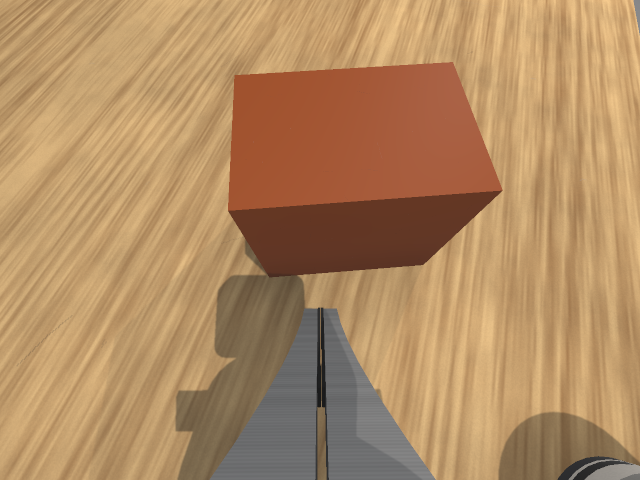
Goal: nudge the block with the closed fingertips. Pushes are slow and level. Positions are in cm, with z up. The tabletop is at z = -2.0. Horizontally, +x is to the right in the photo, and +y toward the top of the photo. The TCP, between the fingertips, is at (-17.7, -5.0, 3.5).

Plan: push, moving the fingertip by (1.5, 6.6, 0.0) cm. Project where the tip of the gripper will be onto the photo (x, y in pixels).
(353, 167)

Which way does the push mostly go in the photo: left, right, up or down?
up

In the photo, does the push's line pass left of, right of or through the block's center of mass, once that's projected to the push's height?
Through it

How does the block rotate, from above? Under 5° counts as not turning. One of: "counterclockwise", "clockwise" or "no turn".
no turn
